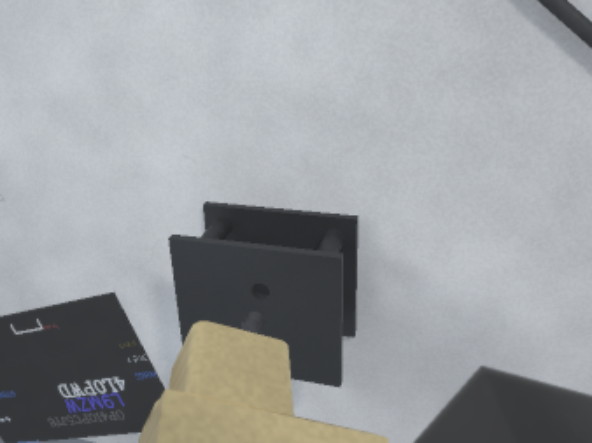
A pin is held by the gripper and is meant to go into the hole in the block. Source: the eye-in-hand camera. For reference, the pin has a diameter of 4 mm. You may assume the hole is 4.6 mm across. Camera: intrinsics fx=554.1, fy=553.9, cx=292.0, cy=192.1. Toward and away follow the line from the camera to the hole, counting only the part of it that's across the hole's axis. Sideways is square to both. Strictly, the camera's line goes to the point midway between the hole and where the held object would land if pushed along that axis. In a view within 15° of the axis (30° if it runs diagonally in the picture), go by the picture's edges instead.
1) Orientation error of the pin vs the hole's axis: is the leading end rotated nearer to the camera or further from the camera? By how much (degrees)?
Can't tell exactly from this view: probably between 20° nearer and 8° further. I'd look again from closer, or from another side.
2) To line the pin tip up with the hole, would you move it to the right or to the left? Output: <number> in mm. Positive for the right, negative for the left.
-2
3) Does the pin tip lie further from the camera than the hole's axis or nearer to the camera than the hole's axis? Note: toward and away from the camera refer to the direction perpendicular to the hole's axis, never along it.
Nearer
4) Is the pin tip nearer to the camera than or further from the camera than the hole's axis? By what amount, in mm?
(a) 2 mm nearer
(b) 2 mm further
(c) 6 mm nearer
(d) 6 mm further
c
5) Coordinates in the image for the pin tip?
(255, 319)
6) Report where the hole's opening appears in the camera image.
(260, 291)
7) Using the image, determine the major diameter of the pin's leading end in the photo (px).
20 px
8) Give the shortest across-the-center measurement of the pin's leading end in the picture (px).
16 px
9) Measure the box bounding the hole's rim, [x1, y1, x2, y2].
[251, 283, 269, 300]
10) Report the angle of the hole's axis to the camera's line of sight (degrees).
38°
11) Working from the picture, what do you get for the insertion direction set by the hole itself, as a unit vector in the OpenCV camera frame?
[0.27, -0.38, 0.88]
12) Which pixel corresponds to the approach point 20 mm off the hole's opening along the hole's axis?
(228, 345)
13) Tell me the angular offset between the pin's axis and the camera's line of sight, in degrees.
38°
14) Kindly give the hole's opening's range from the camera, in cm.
13.1 cm
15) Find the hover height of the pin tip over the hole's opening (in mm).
16 mm
